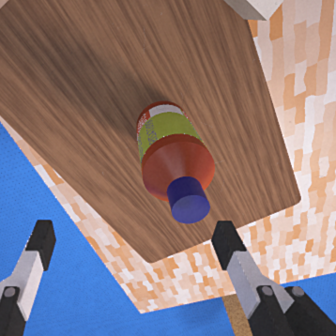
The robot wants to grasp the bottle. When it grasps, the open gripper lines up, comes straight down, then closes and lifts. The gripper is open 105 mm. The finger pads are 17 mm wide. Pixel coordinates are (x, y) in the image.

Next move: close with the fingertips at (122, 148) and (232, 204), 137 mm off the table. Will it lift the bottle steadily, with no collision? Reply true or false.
true
